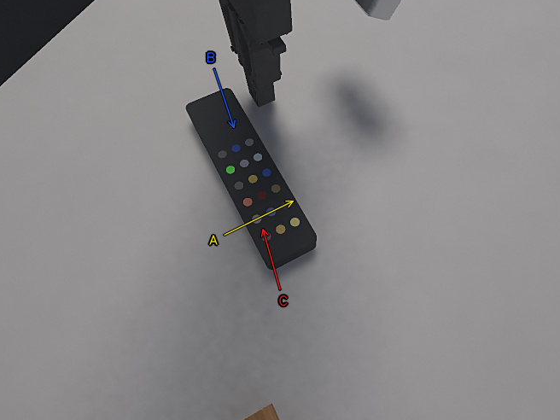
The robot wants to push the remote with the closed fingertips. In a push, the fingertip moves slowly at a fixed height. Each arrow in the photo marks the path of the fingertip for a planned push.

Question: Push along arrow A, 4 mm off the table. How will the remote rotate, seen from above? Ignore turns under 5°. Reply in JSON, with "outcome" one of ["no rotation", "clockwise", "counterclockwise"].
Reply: {"outcome": "counterclockwise"}

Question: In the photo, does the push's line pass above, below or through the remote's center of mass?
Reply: Below it

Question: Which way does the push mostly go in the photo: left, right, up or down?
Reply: right
